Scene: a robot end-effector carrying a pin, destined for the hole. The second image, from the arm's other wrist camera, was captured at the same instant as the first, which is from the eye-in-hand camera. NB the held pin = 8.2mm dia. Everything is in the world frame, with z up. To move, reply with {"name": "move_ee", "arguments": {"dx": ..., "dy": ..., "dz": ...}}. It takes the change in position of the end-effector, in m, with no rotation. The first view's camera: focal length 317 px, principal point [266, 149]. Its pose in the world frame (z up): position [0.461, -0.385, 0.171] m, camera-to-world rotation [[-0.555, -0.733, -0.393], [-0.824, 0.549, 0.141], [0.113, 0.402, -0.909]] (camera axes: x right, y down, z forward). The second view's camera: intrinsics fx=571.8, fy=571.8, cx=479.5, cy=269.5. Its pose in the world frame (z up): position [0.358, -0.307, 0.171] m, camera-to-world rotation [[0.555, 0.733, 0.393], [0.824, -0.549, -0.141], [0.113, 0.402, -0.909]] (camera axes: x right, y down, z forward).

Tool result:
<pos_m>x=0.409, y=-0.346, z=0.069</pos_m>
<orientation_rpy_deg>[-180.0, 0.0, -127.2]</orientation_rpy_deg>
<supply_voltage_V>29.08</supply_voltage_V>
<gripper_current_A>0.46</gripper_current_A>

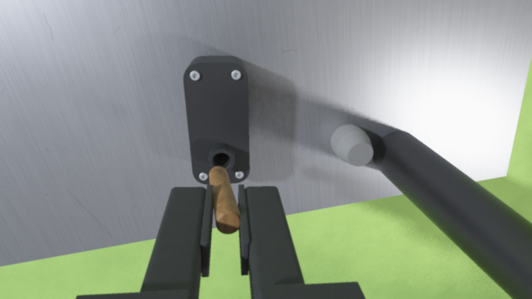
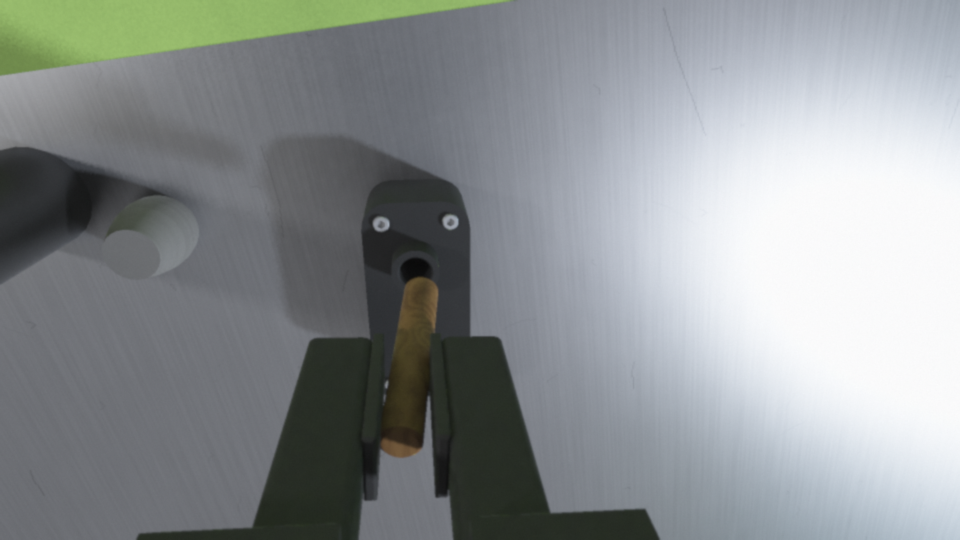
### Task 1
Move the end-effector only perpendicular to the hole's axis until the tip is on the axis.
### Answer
{"name": "move_ee", "arguments": {"dx": 0.000, "dy": -0.002, "dz": 0.000}}
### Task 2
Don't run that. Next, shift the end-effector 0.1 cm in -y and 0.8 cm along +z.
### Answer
{"name": "move_ee", "arguments": {"dx": 0.000, "dy": -0.001, "dz": 0.008}}
